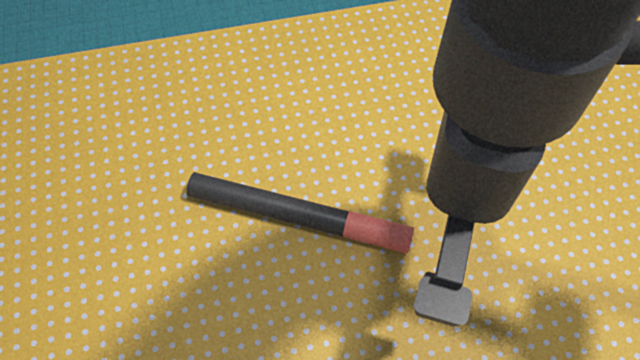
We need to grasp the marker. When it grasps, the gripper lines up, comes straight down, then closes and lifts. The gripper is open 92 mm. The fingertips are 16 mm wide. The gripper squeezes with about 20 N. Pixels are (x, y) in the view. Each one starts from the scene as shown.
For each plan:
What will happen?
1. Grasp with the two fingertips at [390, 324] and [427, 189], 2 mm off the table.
It's held firmly, and lifts cleanly.
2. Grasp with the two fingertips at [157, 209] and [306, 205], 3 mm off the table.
A finger hits the marker on the way in.
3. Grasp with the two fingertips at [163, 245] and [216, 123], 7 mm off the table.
It's held firmly, and lifts cleanly.
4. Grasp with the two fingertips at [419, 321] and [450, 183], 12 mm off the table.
The fingers miss it, and close on air.
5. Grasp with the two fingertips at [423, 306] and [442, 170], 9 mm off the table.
The fingers miss it, and close on air.
